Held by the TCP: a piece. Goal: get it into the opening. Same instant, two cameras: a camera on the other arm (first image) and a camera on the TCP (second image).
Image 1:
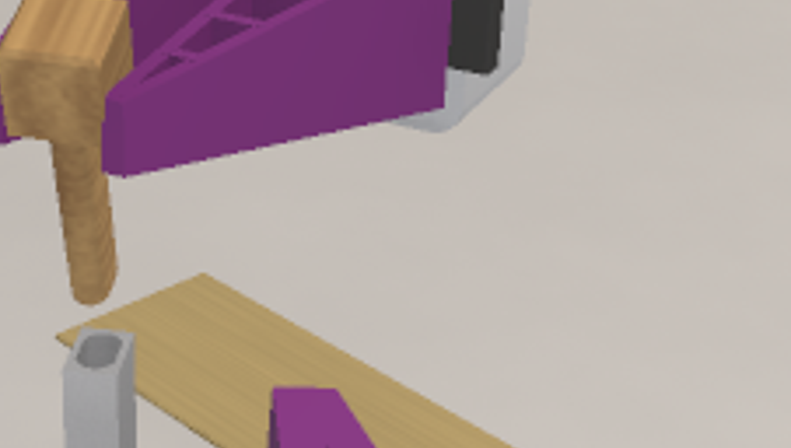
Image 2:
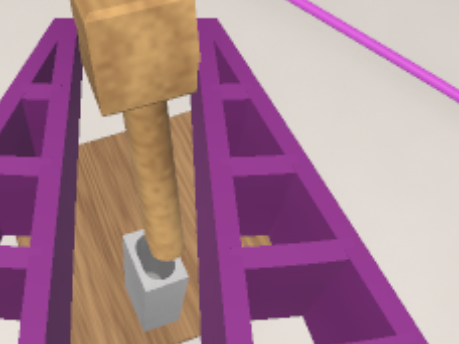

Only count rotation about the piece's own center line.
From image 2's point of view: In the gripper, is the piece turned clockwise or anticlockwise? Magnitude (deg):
Anticlockwise, 15°

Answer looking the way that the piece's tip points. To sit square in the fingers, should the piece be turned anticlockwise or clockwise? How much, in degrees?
Clockwise, 15°

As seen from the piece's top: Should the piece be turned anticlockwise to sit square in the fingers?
No
